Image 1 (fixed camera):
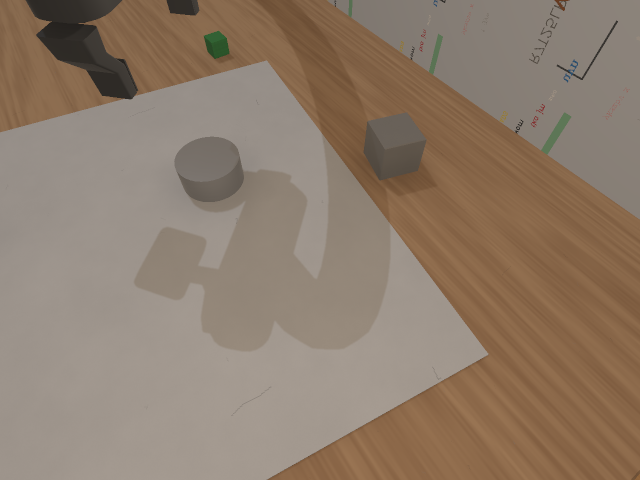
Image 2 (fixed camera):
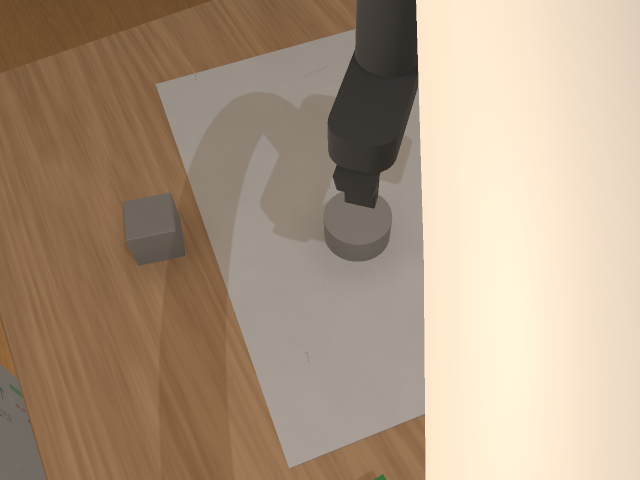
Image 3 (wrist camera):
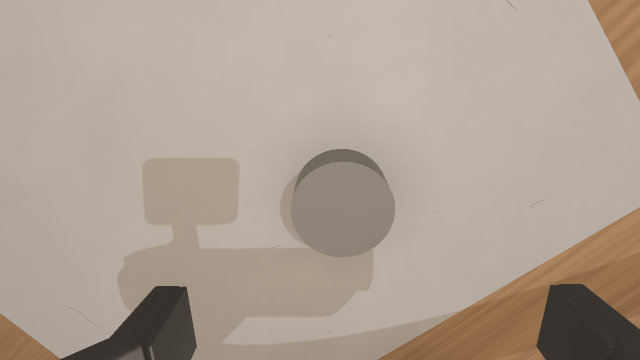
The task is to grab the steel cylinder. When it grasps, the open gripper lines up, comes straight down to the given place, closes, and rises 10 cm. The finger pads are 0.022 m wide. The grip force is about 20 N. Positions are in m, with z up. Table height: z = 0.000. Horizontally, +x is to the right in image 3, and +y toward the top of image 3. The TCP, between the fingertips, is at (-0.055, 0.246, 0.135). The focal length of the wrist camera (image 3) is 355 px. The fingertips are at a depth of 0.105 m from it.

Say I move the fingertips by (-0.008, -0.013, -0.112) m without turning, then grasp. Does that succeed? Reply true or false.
true

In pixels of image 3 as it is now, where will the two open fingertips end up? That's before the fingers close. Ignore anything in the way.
(248, 205) and (418, 203)

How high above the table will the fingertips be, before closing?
0.023 m

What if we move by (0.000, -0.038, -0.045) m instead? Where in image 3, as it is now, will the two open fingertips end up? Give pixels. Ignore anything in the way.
(238, 316) and (467, 315)

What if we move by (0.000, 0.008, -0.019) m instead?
(209, 259) and (515, 257)

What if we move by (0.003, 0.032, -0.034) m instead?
(223, 178) and (515, 175)
